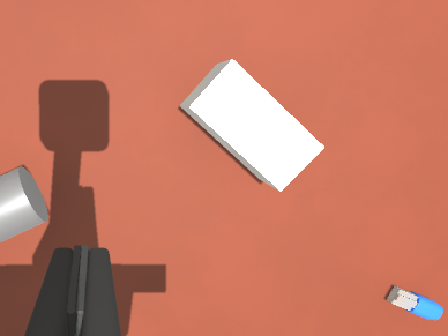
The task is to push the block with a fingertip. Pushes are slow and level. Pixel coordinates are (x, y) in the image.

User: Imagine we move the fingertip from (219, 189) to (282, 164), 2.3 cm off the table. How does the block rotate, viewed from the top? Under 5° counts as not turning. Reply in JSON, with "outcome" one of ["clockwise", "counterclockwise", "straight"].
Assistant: {"outcome": "counterclockwise"}

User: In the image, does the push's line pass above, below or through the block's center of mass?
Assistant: Below it

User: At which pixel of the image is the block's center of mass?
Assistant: (247, 125)
